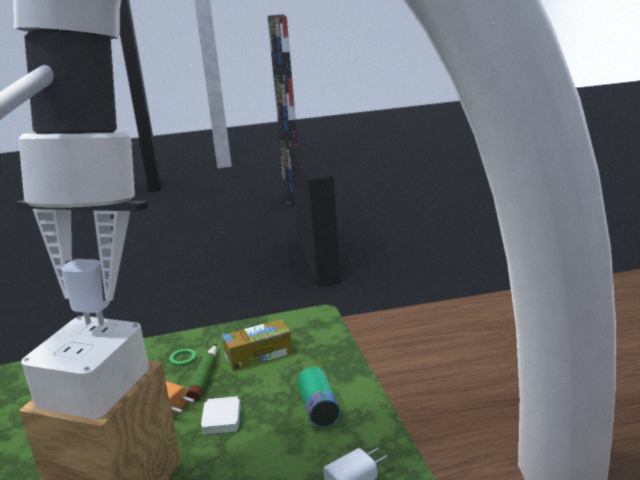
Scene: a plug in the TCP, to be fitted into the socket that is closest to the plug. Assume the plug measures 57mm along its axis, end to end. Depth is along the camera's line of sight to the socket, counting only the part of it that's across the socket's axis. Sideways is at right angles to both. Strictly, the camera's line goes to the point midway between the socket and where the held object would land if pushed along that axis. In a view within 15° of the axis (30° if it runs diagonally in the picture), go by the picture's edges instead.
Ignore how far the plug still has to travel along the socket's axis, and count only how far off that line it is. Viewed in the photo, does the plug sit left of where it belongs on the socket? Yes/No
Yes
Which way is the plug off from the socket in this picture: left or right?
left
